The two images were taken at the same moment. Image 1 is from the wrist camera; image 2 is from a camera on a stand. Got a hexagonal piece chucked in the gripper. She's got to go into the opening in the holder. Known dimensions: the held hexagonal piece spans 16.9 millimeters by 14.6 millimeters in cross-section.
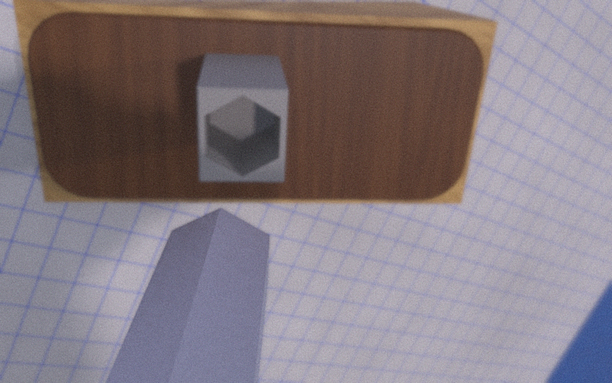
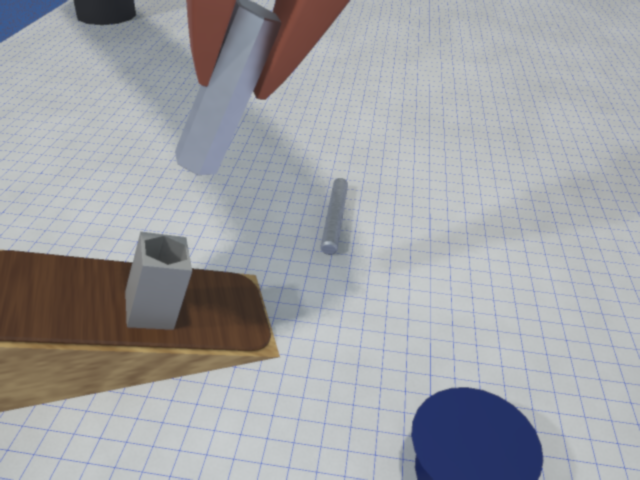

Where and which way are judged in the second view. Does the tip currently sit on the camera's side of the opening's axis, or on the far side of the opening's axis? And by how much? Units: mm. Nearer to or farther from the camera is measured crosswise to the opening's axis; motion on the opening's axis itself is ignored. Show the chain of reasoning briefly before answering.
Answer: The second view: tip at [195, 164], opening at [166, 249]
The first view: tip at [221, 254], opening at [242, 137]
Let g be the gap along the axis, d the offset away from the second view's camera, and s the offset to the right in the second view
s ≈ 1.7 mm
In the second view it looks 32.3 mm out along the axis: 0.8 g + 0.6 d = 32.3
In the first view it looks 17.8 mm out along the axis: 0.34 g + 0.91 d - 0.25 s = 17.8
Solving: g = 35.2 mm, d = 6.9 mm
Answer: far side, 6.9 mm
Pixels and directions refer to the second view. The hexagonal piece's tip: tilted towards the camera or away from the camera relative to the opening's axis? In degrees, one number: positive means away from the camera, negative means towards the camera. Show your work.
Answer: Tip at [195, 164]
50 mm back along its center line: [248, 34]
If it were straight, that would be at [233, 29]
The difference has a component of 1.1 px away from the camera
At about 0.87 px/mm, that's 1.1 / 0.87 = 1.3 mm
Its tail end leans asin(1.3 / 50) = 1° that way, so its tip points towards the camera
Answer: -1
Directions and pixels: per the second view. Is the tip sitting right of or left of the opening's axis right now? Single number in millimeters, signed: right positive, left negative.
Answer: 1.7
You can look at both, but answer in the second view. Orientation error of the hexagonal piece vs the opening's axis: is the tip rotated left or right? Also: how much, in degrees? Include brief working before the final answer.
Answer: Tip at [195, 164]
50 mm back along its center line: [248, 34]
If it were straight, that would be at [233, 29]
The difference has a component of 16.1 px right
At about 3.25 px/mm, that's 16.1 / 3.25 = 5.0 mm
Its tail end leans asin(5.0 / 50) = 6° that way, so its tip points left
Answer: left, 6°
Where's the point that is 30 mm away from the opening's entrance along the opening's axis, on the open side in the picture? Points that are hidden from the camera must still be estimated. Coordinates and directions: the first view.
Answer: [243, 203]
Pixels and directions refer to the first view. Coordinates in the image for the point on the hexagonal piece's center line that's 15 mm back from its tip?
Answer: [205, 317]
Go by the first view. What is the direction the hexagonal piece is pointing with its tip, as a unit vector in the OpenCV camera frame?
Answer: [0.00, -0.43, 0.90]
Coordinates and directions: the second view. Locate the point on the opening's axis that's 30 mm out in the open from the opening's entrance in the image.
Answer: [184, 184]
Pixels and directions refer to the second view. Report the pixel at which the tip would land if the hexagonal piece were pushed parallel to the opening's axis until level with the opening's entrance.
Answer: [173, 241]
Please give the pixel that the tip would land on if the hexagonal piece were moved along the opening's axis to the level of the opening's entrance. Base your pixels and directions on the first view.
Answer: [226, 164]
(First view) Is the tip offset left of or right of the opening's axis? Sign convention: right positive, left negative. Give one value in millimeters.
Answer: -3.1
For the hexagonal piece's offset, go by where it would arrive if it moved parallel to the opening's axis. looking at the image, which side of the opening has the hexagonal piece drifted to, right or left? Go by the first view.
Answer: left
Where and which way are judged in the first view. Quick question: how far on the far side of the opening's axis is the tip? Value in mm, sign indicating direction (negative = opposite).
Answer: 6.1
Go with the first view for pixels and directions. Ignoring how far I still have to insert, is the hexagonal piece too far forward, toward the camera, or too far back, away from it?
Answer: It's too far back.
